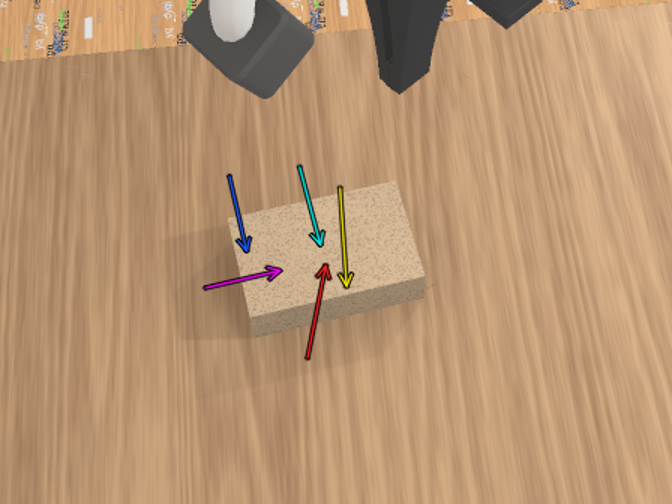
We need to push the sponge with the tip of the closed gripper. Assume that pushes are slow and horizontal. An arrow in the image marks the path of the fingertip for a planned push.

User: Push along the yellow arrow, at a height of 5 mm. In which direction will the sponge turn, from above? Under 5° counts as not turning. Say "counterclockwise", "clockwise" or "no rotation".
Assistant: clockwise

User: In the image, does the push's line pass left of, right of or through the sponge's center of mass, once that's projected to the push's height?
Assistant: Right of it

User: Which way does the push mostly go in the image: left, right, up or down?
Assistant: down
